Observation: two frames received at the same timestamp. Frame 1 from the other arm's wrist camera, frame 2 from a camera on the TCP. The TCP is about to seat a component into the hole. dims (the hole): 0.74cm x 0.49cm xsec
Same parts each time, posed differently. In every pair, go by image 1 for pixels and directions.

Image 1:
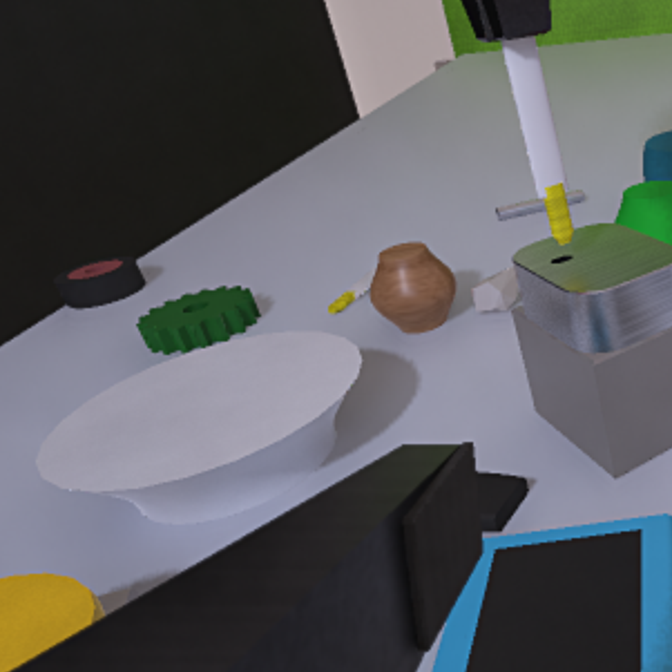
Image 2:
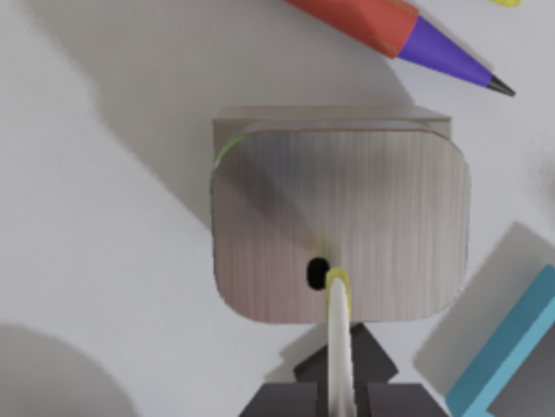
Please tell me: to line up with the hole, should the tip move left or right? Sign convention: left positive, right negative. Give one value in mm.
2.1
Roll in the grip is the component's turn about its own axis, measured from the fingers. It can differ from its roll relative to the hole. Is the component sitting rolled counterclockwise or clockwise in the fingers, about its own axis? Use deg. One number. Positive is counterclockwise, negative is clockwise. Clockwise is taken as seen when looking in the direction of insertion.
1
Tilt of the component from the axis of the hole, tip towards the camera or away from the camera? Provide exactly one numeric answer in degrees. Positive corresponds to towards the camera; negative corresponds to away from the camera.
4
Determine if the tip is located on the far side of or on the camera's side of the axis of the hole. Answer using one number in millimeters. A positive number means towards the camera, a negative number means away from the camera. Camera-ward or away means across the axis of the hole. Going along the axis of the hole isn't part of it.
2.9
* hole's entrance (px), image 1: (561, 259)
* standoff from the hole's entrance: 6.7 mm

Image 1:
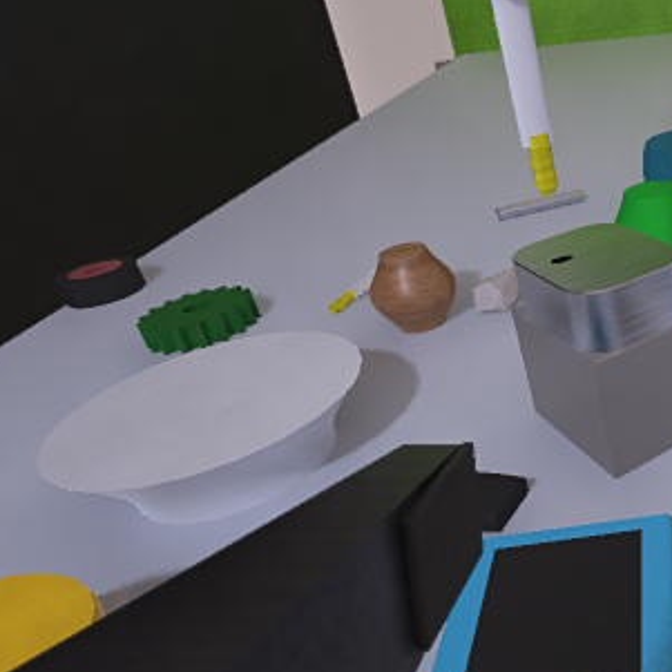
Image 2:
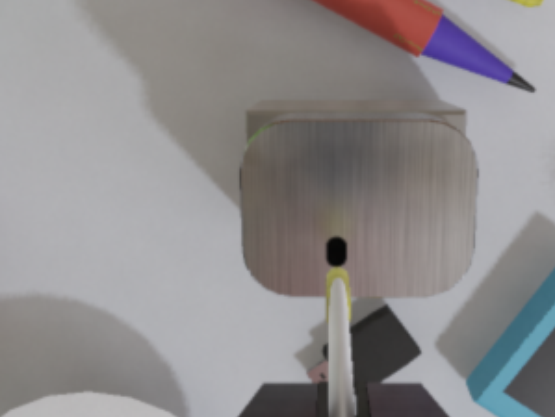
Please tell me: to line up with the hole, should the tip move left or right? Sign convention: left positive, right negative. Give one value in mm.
0.0
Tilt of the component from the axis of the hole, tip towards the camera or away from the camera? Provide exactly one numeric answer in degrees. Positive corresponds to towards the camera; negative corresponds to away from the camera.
0
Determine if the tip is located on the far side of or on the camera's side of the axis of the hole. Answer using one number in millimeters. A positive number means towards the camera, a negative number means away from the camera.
0.0
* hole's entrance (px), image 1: (561, 259)
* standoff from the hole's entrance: 22.2 mm

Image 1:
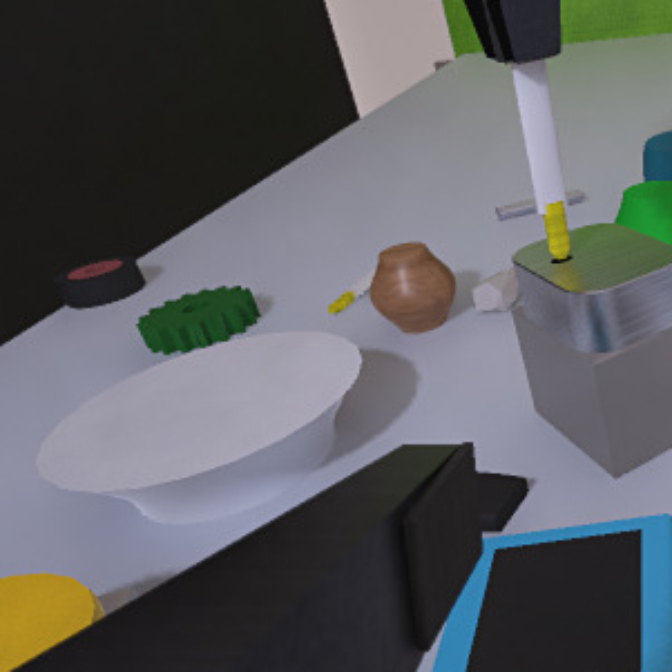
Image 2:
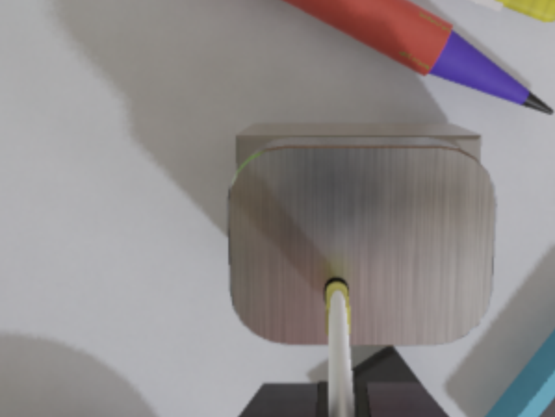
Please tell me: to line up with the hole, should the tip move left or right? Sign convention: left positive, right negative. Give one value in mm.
0.1
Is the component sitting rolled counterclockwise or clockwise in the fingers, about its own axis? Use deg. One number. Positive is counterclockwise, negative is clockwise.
0
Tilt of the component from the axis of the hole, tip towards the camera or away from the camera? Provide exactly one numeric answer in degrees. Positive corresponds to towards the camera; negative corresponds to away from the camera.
1
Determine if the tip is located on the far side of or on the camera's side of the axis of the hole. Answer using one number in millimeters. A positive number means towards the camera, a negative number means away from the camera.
0.0
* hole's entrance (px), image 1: (561, 259)
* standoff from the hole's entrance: 0.7 mm

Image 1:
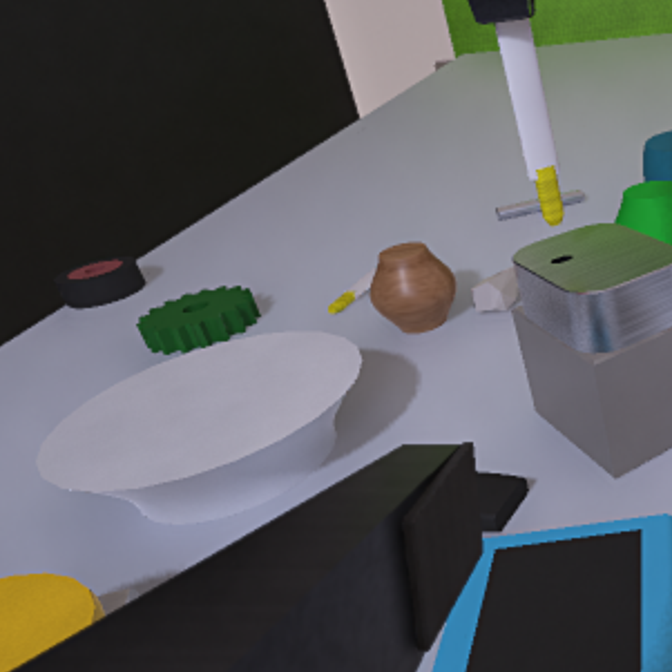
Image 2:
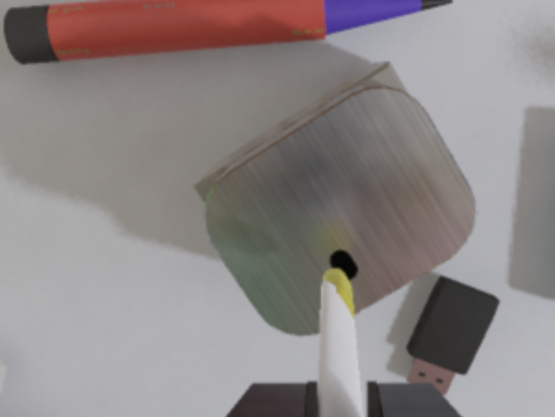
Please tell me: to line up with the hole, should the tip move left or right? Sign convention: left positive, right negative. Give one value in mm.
0.3
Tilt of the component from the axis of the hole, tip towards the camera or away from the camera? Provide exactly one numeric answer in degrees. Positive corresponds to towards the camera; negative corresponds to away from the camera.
2
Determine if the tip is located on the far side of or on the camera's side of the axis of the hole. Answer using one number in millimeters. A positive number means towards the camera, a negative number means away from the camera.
-1.8
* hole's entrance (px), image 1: (561, 259)
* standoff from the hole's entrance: 11.5 mm
